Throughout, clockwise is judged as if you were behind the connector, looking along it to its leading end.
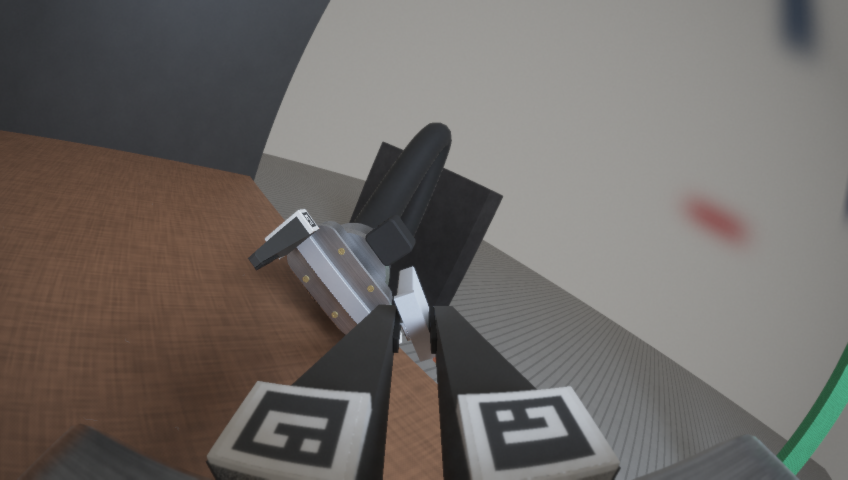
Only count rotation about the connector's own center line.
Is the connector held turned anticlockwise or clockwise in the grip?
anticlockwise

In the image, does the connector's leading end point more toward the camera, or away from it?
away
